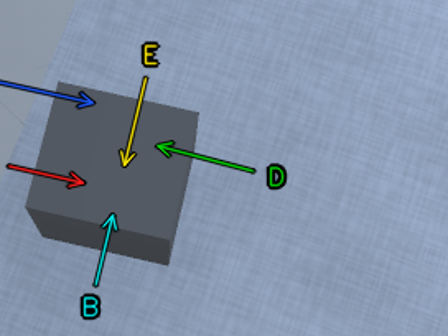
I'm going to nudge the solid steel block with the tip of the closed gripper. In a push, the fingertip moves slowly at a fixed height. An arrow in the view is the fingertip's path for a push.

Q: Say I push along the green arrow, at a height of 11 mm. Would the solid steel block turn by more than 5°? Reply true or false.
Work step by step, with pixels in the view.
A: The push goes from (253, 171) to (158, 146).
In the view, it goes mostly left.
The center of mass is at (116, 178). Projected to the push's height, it's at (118, 190).
The push's line passes above the center of mass.
Pushing left, above the center of mass, turns it counterclockwise.
Answer: true
